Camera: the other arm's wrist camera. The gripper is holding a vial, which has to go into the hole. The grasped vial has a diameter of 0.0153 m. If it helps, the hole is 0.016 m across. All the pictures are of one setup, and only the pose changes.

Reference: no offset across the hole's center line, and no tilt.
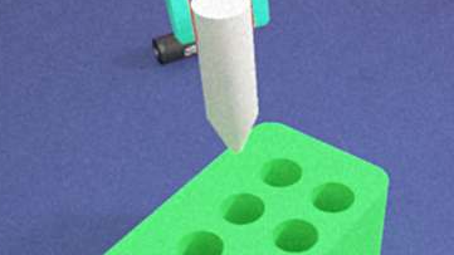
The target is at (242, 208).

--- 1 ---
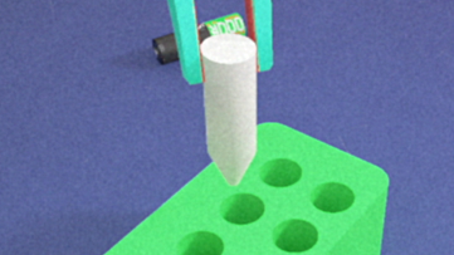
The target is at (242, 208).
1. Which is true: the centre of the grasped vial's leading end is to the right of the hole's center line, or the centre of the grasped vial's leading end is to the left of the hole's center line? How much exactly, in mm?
left, 2.2 mm
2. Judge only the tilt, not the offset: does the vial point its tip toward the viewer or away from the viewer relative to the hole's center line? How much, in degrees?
toward, 1.2°
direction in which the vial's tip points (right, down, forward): [-0.05, 0.64, 0.77]

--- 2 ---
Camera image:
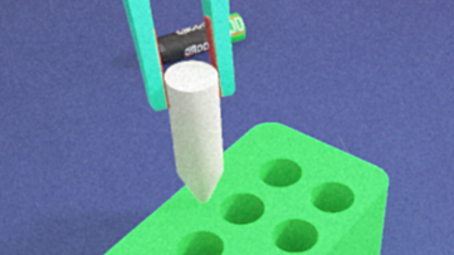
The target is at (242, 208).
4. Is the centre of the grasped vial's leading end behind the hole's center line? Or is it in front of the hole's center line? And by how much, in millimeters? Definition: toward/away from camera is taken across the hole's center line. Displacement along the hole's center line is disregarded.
behind, 4.8 mm
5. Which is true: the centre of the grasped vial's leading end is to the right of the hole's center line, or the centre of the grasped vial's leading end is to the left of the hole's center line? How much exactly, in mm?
left, 12.9 mm
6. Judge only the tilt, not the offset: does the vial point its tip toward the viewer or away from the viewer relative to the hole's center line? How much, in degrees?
toward, 0.2°
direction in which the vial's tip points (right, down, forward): [-0.04, 0.63, 0.78]

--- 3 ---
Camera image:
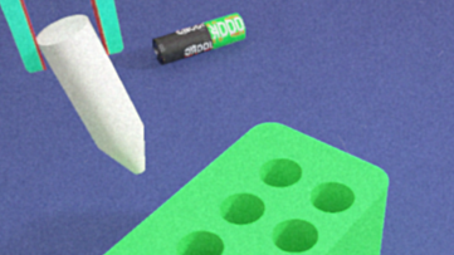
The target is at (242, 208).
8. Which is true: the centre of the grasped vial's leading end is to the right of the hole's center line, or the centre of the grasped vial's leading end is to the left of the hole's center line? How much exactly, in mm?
left, 31.3 mm
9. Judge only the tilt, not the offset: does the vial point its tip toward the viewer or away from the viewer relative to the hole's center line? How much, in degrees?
toward, 7.7°
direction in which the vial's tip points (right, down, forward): [0.26, 0.66, 0.71]

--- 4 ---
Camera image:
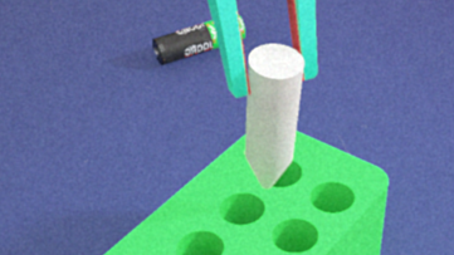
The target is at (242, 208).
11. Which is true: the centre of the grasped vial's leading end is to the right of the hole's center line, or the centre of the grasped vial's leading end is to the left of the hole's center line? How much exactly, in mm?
right, 8.8 mm
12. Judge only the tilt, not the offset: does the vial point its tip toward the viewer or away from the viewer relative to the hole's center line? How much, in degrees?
away, 3.3°
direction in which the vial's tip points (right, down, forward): [-0.10, 0.58, 0.81]

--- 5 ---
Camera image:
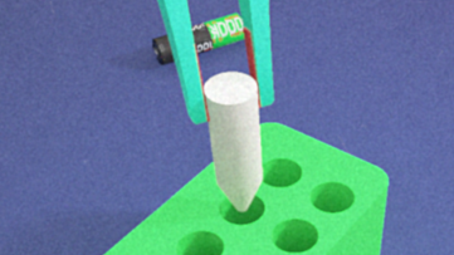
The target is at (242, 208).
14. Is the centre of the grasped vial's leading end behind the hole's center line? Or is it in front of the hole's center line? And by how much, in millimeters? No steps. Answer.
in front, 0.1 mm
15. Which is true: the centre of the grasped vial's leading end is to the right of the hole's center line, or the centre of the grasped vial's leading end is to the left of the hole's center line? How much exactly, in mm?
left, 0.1 mm
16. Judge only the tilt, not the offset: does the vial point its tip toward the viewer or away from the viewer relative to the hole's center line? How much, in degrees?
away, 0.4°
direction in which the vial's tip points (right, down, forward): [0.00, 0.61, 0.79]

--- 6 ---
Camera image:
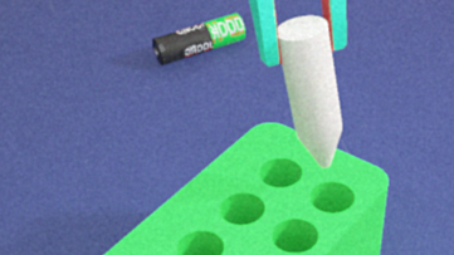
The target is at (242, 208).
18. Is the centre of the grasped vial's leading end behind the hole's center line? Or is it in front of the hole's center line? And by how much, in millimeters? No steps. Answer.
behind, 8.8 mm
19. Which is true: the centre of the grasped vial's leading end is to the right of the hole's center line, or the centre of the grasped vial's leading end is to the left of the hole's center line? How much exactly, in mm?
right, 29.1 mm
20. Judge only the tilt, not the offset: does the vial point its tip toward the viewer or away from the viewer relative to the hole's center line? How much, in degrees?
toward, 6.6°
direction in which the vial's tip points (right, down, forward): [0.17, 0.69, 0.70]

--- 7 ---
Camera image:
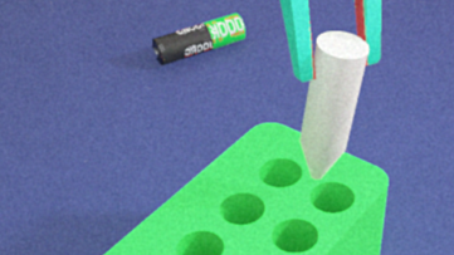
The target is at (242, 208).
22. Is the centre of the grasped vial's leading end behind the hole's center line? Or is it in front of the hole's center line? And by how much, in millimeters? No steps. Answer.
behind, 5.8 mm
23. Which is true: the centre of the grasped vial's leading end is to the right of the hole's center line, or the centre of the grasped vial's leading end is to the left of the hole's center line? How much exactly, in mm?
right, 25.9 mm
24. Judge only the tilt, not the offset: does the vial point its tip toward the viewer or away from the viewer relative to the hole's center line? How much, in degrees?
toward, 3.1°
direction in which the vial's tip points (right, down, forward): [-0.15, 0.66, 0.74]
